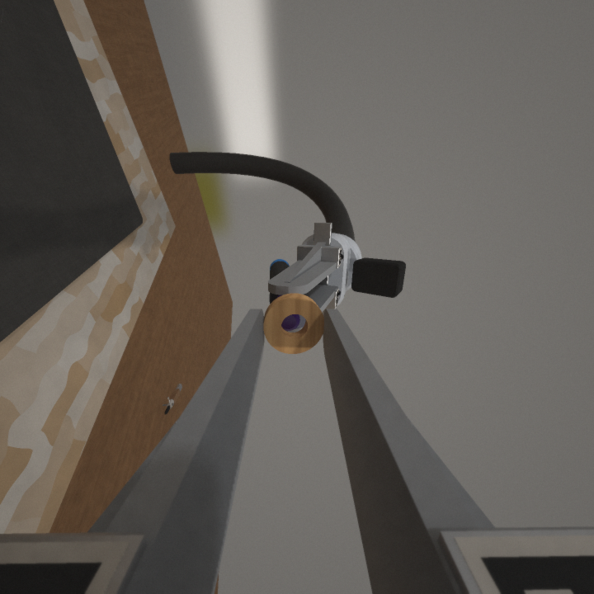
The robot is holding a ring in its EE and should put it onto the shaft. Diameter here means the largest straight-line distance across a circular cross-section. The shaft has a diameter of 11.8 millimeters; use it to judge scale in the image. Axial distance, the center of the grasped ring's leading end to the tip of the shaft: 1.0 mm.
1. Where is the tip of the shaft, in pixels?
[288, 322]
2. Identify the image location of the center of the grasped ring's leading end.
[293, 320]
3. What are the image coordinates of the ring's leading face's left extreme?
[264, 326]
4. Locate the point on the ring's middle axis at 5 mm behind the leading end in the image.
[294, 325]
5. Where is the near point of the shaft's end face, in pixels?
[287, 314]
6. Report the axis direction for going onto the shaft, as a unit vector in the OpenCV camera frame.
[-0.10, -0.33, 0.94]
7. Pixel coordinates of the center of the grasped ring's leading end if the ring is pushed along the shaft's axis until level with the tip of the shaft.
[292, 320]
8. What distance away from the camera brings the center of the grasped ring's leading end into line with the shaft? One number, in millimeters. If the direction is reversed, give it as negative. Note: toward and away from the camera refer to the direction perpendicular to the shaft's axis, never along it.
0.6
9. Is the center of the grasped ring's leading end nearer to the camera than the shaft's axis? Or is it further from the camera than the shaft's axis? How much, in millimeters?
0.6 mm nearer
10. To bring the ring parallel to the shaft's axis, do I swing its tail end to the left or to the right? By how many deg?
2° left
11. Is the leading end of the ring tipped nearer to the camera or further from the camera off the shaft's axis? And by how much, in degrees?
2° further
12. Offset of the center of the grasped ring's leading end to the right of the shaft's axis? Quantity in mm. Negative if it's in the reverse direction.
2.2
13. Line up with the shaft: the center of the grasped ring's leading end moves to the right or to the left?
Left
